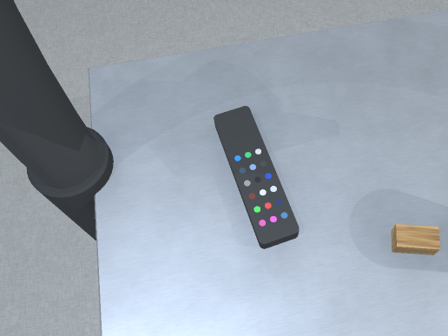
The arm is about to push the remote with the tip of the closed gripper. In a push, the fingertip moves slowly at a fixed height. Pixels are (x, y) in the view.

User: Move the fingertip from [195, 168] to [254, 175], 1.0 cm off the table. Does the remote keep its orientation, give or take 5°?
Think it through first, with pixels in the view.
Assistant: In the view, it goes mostly right.
The center of mass is at [254, 173].
The push's line passes through the center of mass.
Pushing right, through the center of mass, slides it with almost no turn.
Answer: Yes.
